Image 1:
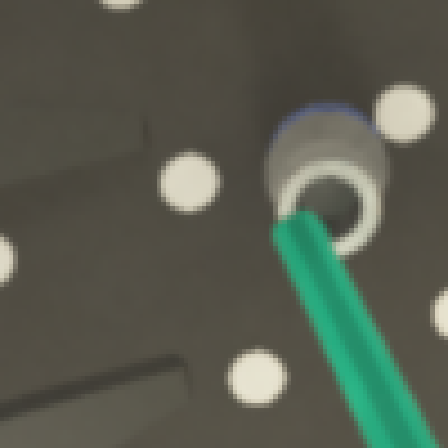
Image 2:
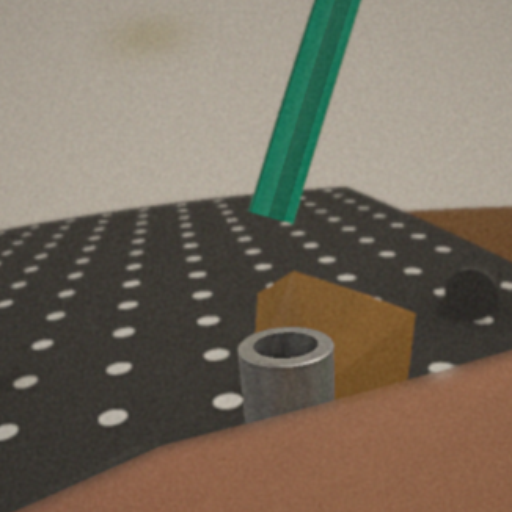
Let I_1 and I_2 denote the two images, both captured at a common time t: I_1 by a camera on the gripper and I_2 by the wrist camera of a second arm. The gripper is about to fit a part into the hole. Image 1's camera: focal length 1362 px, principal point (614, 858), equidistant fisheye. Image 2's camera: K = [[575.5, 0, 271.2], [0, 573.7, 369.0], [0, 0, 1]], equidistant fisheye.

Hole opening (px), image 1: (328, 209)
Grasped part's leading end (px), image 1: (297, 231)
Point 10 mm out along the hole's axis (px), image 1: (328, 217)
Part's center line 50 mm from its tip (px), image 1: (375, 389)
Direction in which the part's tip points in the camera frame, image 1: [-0.39, -0.78, 0.48]
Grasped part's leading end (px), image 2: (270, 217)
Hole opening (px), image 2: (285, 344)
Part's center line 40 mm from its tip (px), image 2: (331, 20)
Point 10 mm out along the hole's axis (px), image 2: (282, 299)
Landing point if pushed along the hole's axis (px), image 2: (279, 355)
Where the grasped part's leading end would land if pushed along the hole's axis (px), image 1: (299, 207)
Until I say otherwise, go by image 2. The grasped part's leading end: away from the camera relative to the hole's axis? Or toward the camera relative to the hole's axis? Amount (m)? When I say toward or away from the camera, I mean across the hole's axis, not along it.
Toward, 0.005 m
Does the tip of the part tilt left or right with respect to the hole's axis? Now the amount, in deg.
Left, 20°
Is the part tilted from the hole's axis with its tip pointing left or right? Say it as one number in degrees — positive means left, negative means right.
+20
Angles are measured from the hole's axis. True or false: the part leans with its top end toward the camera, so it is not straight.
False
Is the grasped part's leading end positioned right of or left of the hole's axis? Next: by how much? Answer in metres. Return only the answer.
Left, 0.001 m
